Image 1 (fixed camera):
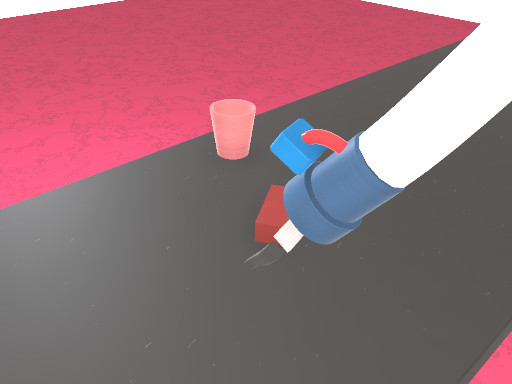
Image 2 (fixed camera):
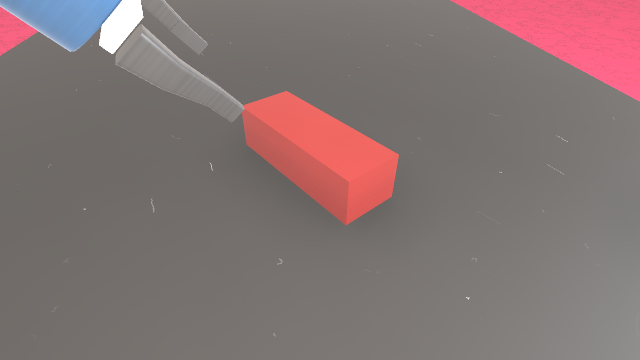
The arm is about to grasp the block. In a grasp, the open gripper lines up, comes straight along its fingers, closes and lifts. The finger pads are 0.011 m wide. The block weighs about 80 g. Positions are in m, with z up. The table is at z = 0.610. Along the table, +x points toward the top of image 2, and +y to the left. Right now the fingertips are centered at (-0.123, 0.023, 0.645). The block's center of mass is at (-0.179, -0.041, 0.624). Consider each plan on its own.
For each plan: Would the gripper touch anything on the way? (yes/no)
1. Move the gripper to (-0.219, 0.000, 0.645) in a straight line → no
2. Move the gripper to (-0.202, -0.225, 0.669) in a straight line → yes
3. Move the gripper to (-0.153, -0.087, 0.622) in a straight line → yes
